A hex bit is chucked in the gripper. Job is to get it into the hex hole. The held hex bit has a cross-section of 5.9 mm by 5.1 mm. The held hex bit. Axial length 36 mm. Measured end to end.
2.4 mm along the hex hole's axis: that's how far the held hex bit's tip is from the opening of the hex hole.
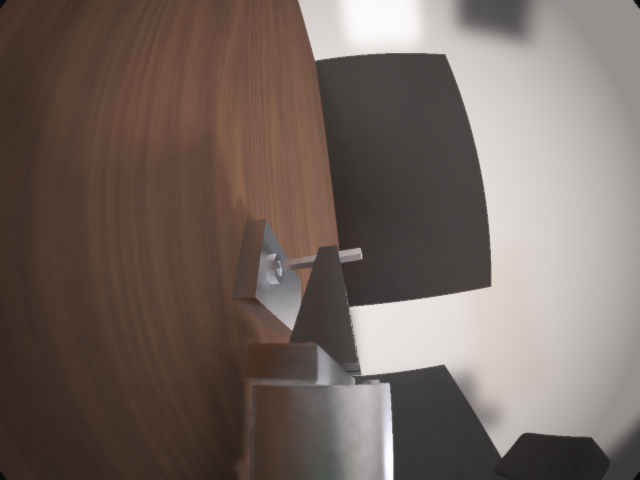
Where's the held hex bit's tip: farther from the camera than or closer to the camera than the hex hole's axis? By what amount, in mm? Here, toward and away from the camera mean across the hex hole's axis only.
1 mm closer
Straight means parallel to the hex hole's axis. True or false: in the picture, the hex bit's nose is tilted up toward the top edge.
False
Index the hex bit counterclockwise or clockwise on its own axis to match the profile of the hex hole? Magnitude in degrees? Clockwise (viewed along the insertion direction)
Can't tell exactly from this view: somewhere between 10° clockwise and 27° counterclockwise. A closer look or another angle would help.
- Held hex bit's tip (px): (283, 266)
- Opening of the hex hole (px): (279, 268)
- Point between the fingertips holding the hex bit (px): (330, 254)
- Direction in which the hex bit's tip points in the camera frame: [-0.98, 0.17, 0.11]
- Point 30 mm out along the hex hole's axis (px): (343, 262)
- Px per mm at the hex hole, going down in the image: 2.1
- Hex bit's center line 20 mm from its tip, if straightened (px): (326, 262)
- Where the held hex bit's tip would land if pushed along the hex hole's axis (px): (278, 266)
